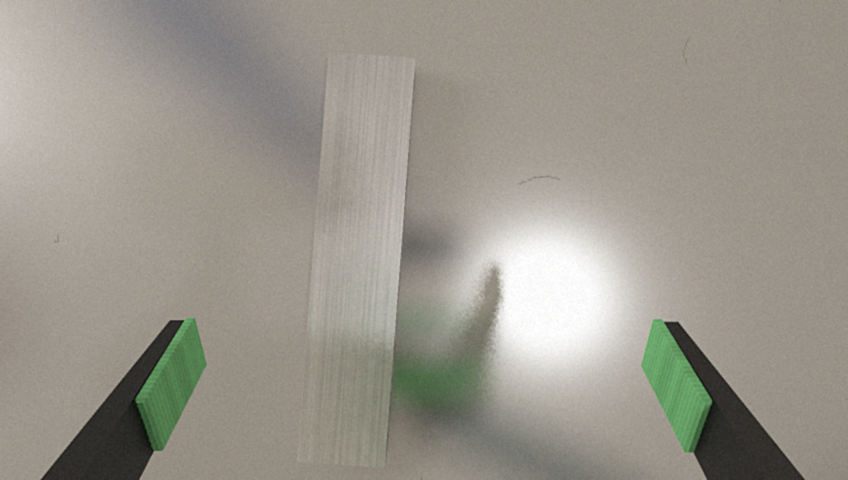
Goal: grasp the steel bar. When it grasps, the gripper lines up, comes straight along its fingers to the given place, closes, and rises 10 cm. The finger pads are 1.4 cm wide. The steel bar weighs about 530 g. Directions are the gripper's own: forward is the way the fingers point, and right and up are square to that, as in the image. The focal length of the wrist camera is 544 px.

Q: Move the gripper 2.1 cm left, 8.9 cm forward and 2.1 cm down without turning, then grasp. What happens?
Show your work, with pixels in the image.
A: Open fingertips: [239, 234] and [498, 235]
Their height above the table: 0.9 cm
Way in: clear.
The fingers overlap it by 0.9 cm from their tips.
Width at the pads: 3.4 cm
Once gripped, the pads press on it head-on.
Weight: about 530 g
Center of mass: [358, 258]
The pads can hold that.
Answer: It's held firmly, and lifts cleanly.
